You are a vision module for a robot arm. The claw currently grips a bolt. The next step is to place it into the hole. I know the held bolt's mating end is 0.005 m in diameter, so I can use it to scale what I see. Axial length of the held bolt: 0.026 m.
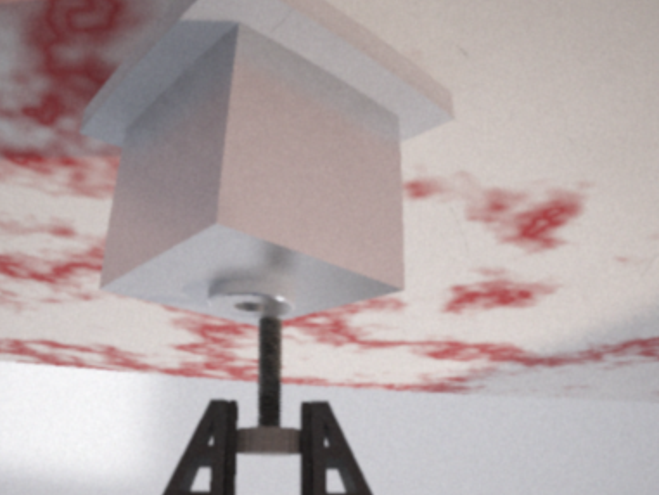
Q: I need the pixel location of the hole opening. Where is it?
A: (251, 307)
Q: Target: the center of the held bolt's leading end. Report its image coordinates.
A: (270, 319)
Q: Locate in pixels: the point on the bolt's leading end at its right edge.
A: (282, 320)
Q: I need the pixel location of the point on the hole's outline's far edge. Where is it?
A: (251, 311)
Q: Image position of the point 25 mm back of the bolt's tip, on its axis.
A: (269, 448)
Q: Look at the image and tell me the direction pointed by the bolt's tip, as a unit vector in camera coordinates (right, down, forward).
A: [0.01, -0.97, 0.25]
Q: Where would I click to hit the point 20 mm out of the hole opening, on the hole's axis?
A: (244, 416)
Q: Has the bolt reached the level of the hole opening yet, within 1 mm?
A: Yes
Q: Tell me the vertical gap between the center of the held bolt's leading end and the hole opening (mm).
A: 0.3 mm
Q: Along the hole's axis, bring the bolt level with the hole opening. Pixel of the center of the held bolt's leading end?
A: (270, 318)
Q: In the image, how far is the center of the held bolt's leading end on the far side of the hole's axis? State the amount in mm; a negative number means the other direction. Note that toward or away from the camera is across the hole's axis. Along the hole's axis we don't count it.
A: 7.6
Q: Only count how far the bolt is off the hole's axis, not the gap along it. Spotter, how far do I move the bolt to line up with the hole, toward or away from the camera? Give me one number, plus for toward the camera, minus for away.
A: +7.6 mm
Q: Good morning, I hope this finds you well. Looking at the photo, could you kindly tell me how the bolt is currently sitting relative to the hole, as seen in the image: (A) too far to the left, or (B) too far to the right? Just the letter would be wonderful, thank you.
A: B
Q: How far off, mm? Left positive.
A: -3.8 mm
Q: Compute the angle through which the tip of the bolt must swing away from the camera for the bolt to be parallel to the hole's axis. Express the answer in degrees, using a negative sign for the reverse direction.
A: -2.6
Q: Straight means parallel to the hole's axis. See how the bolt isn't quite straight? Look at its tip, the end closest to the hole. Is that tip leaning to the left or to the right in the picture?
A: Left
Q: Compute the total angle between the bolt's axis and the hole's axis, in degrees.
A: 3.5 deg
